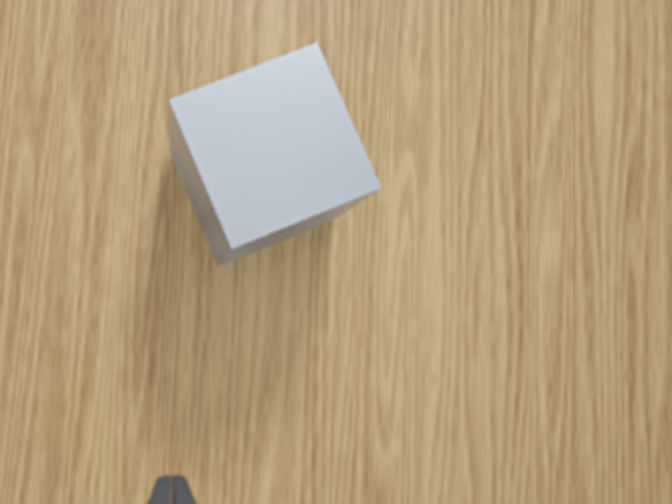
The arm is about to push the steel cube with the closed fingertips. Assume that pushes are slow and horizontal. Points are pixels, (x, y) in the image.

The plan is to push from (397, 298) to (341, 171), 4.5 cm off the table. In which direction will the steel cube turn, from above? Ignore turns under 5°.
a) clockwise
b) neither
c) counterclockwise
c

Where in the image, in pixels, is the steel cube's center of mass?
(262, 166)
